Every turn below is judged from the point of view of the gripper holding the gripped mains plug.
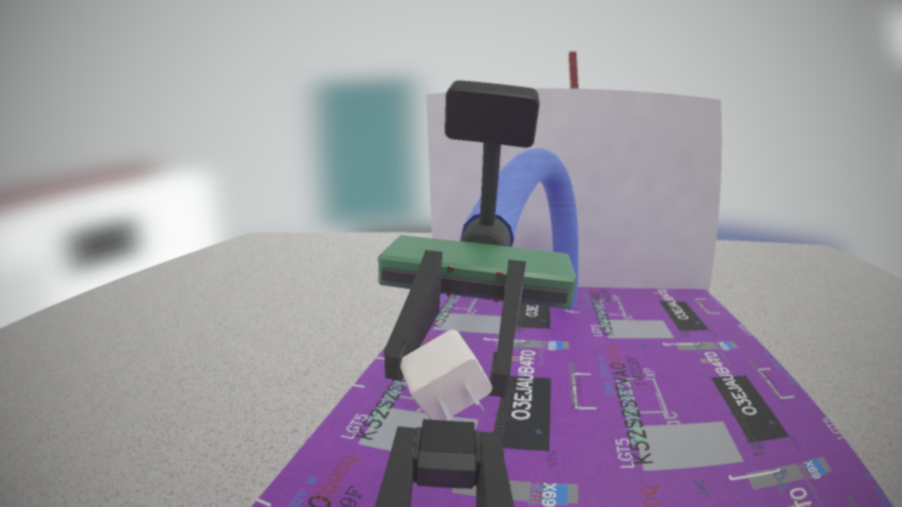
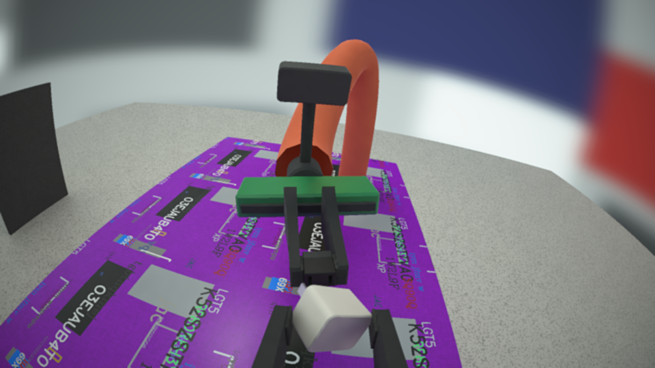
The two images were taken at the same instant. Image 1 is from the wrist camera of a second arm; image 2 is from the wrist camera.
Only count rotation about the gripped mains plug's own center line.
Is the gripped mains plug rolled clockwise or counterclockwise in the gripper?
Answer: clockwise

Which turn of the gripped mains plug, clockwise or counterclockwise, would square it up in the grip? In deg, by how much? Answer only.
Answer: counterclockwise, 29 deg

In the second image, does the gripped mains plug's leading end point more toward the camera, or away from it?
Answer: away

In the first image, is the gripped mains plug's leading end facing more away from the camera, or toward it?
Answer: toward
